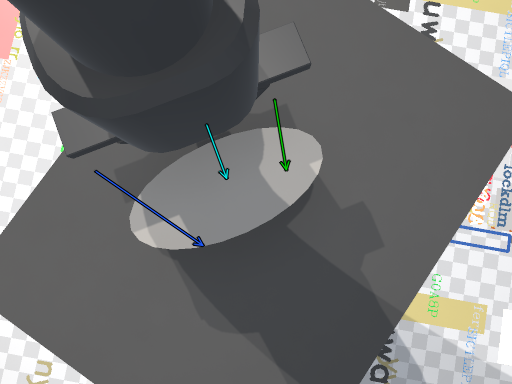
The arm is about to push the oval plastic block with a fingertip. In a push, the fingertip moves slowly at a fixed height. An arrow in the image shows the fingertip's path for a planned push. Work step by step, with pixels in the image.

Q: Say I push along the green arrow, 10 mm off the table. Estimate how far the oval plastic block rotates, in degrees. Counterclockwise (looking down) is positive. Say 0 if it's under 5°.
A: Center of mass: [229, 190]
Path: [274, 99] to [286, 169]
Looking along the push, its line passes 35 mm left of the center of mass.
Pushing on the left turns it clockwise.
Answer: -22
